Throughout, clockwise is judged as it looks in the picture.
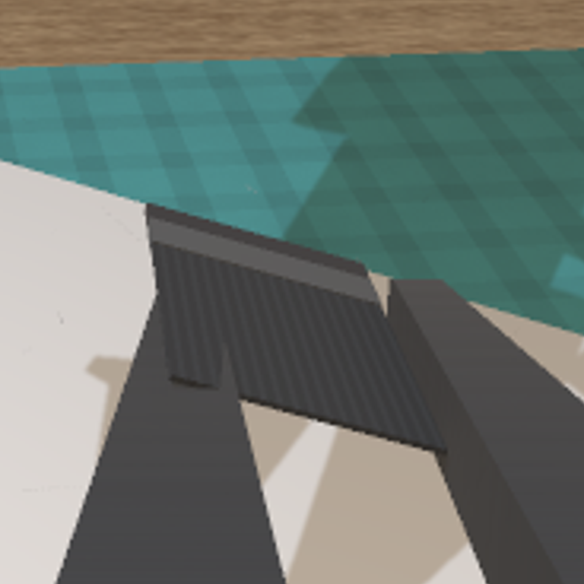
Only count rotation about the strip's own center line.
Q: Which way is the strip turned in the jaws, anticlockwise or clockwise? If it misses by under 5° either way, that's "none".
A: clockwise
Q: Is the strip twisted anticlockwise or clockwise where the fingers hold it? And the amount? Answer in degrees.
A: clockwise, 17°
